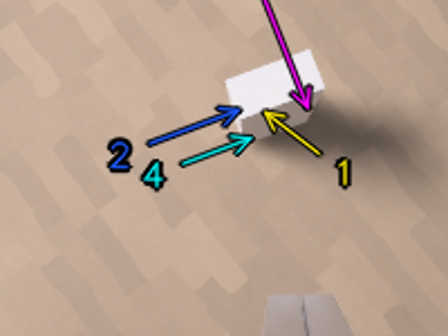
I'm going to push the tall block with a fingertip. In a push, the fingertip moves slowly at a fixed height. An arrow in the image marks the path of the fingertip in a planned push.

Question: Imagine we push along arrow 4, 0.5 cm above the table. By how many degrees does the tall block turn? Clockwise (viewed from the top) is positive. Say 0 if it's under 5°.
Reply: -11
